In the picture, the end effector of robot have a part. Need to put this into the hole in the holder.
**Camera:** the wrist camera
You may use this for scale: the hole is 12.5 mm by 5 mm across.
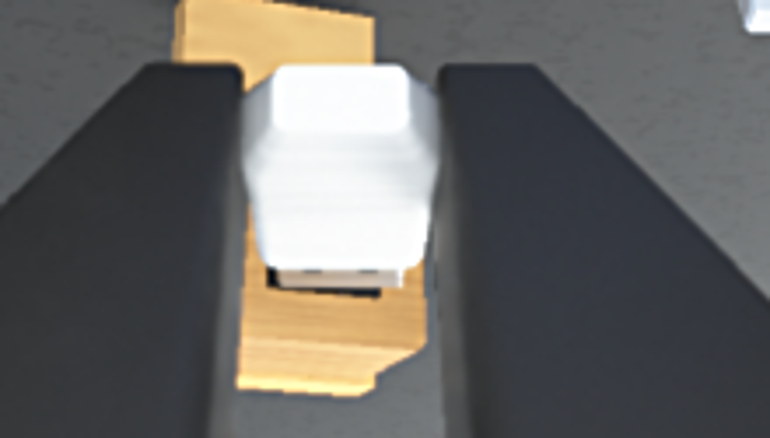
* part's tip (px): [340, 265]
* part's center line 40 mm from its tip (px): [340, 106]
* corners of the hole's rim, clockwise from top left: [266, 241], [381, 253], [381, 299], [265, 288]
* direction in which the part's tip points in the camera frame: [-0.01, 0.34, 0.94]
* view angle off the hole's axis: 24°
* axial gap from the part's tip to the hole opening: 0.49 cm
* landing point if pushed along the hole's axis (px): [324, 277]
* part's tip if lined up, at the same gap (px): [340, 258]

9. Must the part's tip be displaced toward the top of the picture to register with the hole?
yes

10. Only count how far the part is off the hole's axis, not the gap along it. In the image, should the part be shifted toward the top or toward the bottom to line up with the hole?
Toward the top

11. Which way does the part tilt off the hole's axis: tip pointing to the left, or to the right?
right

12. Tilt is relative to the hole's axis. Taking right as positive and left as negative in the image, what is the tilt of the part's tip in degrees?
20°

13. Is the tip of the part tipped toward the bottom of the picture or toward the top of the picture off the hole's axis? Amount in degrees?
down, 1°
